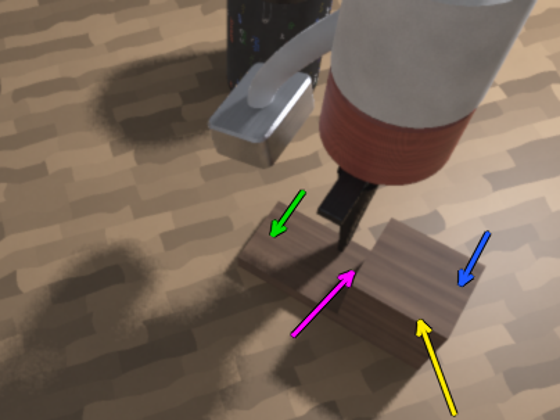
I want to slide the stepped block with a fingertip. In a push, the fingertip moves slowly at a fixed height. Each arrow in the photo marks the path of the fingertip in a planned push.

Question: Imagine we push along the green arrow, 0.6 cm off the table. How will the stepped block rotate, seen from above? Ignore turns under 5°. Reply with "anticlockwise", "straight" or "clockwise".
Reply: anticlockwise
